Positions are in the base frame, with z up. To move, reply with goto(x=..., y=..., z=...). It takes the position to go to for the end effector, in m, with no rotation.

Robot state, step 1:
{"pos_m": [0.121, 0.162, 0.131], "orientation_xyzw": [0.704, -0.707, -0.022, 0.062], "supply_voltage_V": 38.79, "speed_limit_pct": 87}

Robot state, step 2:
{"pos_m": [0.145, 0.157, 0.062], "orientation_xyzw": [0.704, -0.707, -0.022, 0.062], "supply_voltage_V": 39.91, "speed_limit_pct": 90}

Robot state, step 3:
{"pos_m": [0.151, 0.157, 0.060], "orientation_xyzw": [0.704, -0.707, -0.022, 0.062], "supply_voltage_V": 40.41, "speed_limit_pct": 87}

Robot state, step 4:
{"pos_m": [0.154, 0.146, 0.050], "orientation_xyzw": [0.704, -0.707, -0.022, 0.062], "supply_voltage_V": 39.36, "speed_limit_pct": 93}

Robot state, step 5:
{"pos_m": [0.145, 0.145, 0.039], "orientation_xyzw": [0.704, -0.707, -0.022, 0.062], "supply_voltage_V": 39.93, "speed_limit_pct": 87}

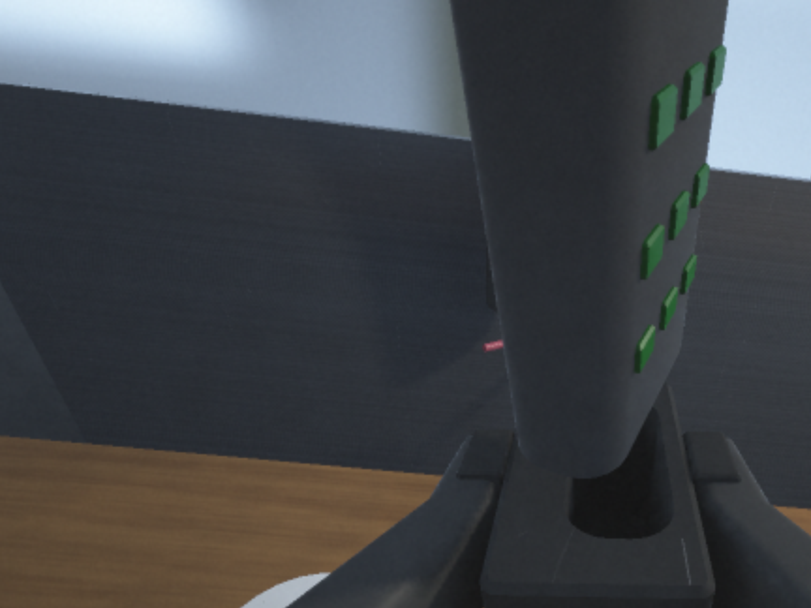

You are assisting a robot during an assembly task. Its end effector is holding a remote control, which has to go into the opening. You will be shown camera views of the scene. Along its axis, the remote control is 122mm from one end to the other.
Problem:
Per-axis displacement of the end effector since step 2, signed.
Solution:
[0.000, -0.012, -0.023]
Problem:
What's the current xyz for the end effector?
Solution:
[0.145, 0.145, 0.039]
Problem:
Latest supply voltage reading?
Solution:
39.93 V
